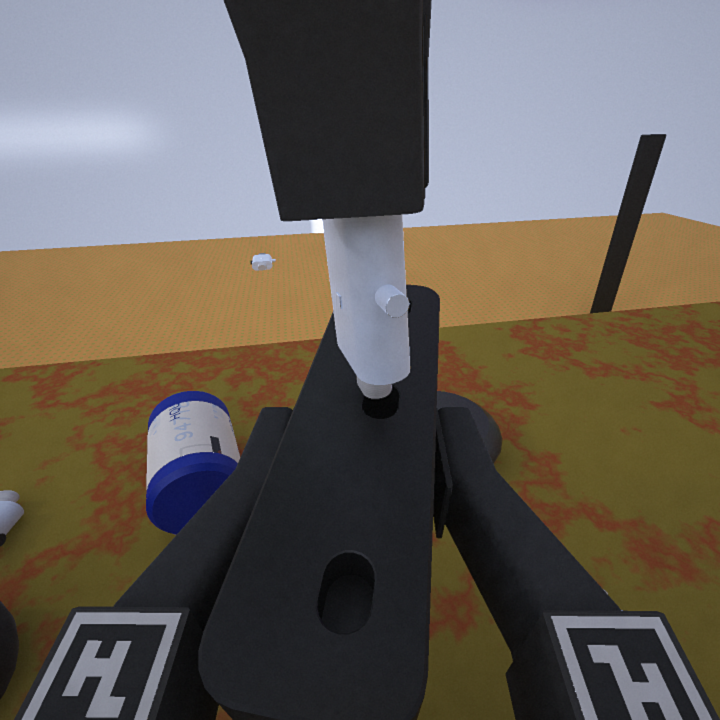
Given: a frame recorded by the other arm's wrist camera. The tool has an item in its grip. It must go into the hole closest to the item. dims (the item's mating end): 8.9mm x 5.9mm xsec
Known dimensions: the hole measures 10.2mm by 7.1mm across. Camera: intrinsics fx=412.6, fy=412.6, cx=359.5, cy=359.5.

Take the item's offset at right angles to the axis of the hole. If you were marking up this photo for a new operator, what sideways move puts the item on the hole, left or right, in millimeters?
Right, 1 mm
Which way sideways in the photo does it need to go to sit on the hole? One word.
right
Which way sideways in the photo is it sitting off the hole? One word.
left
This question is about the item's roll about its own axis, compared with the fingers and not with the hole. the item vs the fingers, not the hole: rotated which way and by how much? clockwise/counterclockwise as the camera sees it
counterclockwise, 28°
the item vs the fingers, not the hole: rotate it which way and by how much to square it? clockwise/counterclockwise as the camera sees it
clockwise, 28°
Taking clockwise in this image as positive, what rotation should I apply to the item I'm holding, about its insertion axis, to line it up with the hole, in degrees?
+28°
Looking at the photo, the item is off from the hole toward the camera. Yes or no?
No
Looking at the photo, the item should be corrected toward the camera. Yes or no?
Yes
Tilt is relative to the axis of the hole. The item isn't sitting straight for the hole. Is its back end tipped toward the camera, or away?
Away
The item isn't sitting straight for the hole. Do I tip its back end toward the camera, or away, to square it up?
Toward
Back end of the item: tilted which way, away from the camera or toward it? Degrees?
Away from the camera, 8°
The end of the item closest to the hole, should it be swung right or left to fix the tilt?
It should be swung left.
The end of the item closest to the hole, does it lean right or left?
It leans right.
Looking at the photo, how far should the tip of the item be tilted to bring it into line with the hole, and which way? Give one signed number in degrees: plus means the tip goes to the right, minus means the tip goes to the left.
-5°
